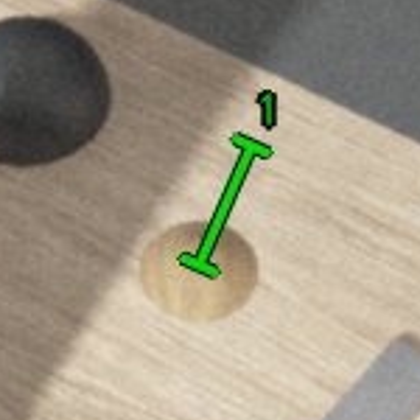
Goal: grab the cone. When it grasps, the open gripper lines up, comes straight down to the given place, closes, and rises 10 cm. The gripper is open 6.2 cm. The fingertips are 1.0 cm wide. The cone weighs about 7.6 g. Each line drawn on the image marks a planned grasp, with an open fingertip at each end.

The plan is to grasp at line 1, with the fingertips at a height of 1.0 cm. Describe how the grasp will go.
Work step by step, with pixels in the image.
Open fingertips: (199, 265) and (251, 146)
Way in: a finger hits the cone at (195, 254).
Answer: A finger hits the cone on the way in.
